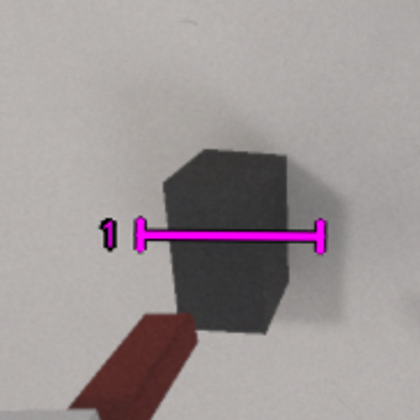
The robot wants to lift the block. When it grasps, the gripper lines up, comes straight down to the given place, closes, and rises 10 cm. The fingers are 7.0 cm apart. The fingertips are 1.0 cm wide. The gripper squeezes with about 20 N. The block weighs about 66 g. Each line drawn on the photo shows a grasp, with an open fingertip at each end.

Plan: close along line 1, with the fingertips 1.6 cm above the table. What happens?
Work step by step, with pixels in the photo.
Open fingertips: (140, 234) and (320, 236)
Way in: clear.
The fingers overlap it by 2.3 cm from their tips.
Width at the pads: 3.2 cm
Once gripped, the pads press on it head-on.
Weight: about 66 g
Center of mass: (234, 239), 0.1 cm horizontally from the middle of where it's gripped
The pads can hold that.
Answer: It's held firmly, and lifts cleanly.
